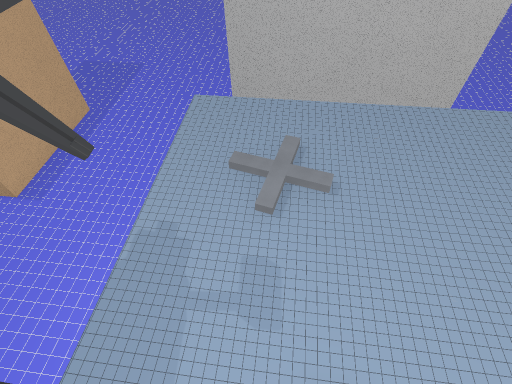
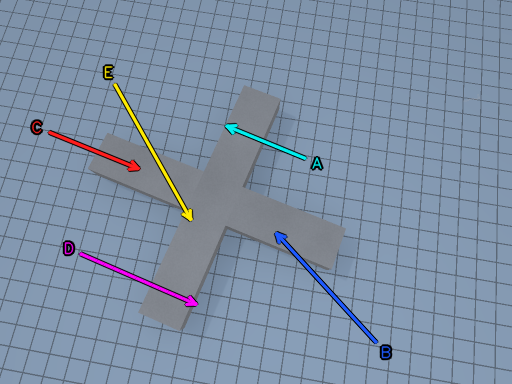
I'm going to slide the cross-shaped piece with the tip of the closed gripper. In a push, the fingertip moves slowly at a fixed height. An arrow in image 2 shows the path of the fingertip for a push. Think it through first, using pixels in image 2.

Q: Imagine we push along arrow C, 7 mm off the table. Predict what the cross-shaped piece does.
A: Center of mass: (215, 200)
Path: (49, 132) to (138, 168)
The line of the push goes through the center of mass.
That leaves almost no lever to turn it.
Answer: It slides along with almost no turn.
